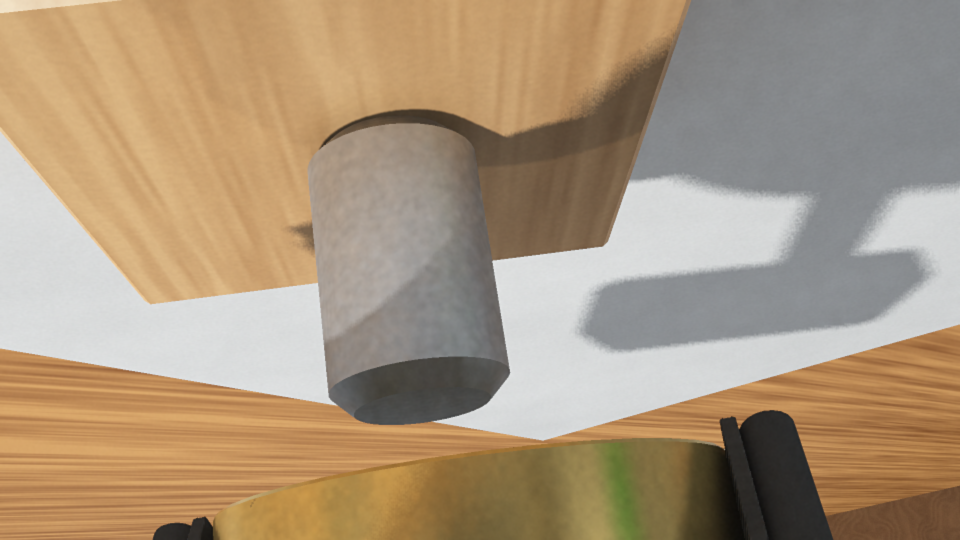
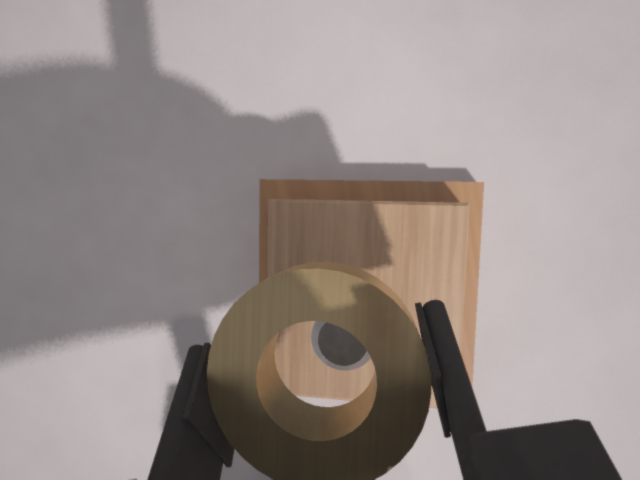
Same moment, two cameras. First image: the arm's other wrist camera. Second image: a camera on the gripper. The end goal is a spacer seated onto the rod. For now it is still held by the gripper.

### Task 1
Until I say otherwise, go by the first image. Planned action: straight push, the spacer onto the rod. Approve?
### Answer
No. Tilt the spacer's rear end 2° closer to the camera, pivoting on its leading end. Move the spacer 3.3 mm left. Then slide it straight on.

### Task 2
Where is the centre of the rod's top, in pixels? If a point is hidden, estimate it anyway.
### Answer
[422, 407]

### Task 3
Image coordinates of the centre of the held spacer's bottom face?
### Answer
[472, 490]

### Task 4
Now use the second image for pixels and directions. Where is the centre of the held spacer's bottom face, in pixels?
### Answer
[324, 356]

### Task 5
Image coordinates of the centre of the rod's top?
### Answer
[342, 341]

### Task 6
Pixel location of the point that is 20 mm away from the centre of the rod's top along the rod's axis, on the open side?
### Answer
[333, 374]

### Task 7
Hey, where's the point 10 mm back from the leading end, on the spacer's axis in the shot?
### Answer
[318, 372]

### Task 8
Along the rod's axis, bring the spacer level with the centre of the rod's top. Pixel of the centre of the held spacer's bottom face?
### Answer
[329, 344]

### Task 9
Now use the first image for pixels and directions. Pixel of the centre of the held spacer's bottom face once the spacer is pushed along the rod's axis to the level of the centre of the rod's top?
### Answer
[460, 398]
